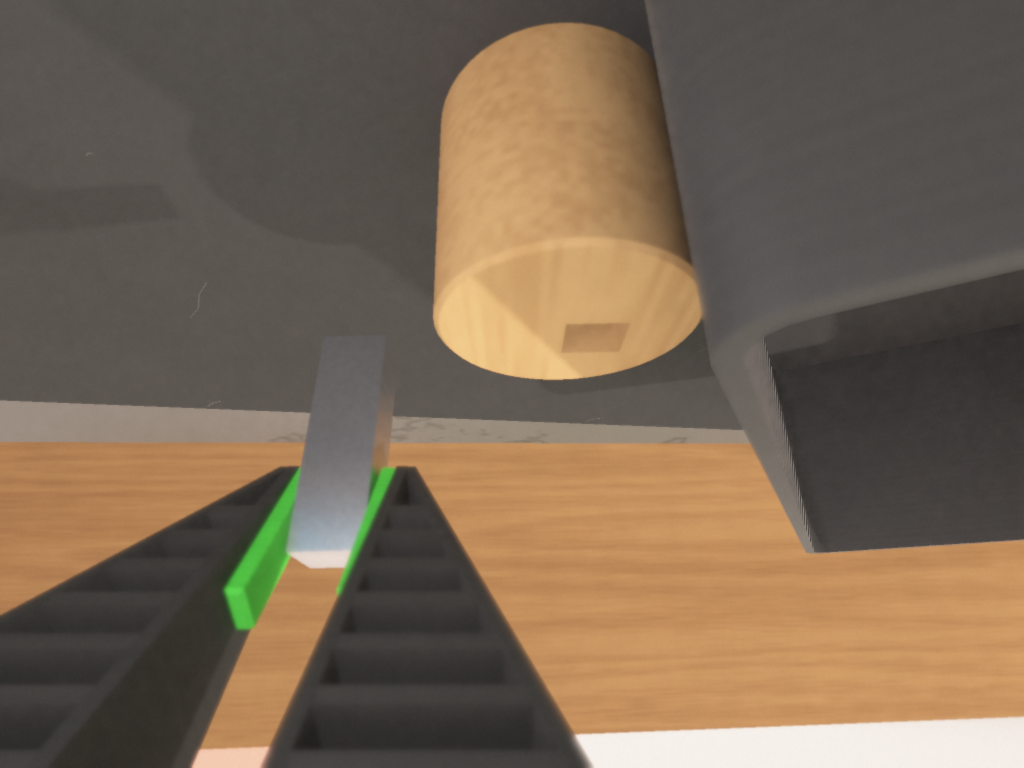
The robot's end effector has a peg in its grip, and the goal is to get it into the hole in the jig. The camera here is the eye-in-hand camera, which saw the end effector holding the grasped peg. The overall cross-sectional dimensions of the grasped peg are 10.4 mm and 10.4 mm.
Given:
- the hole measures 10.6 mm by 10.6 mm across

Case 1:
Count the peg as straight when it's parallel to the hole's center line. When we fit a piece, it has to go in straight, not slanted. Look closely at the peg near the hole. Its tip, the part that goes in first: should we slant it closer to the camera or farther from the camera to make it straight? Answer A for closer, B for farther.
A

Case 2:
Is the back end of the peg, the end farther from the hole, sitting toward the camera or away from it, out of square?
Toward the camera

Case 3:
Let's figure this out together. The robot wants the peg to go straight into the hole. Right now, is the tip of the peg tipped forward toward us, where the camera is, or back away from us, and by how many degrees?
Back away from us, 7 degrees.

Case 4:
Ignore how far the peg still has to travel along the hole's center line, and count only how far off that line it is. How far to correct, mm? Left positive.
-40.3 mm

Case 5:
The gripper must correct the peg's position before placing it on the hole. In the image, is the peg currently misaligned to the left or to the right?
To the left

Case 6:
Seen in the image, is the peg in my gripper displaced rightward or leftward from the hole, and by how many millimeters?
Leftward, 40.3 mm

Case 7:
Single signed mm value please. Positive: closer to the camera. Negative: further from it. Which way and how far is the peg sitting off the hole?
-4.6

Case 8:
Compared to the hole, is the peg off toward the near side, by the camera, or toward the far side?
Toward the far side, 4.6 mm.

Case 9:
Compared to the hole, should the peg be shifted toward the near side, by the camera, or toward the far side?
Toward the near side, 4.6 mm.
